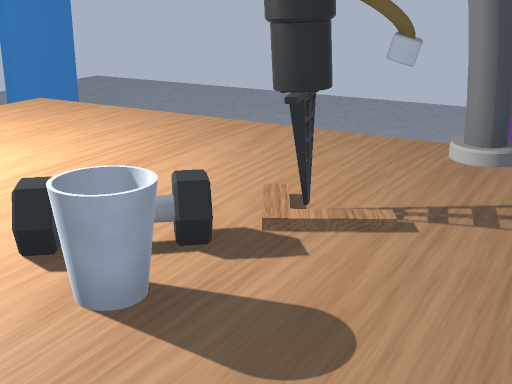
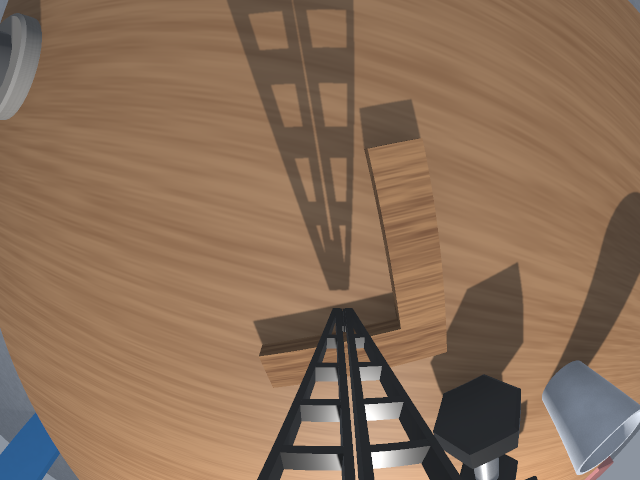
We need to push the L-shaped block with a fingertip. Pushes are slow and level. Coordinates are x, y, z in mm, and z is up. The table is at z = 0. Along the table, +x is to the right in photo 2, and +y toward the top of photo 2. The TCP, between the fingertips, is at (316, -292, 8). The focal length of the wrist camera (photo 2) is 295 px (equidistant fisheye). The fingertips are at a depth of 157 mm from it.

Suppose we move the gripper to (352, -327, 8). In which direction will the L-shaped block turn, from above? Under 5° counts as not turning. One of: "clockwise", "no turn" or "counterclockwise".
counterclockwise

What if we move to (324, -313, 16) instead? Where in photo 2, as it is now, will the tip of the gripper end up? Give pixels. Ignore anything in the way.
(355, 351)

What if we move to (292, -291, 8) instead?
(297, 309)

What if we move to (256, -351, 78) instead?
(220, 473)
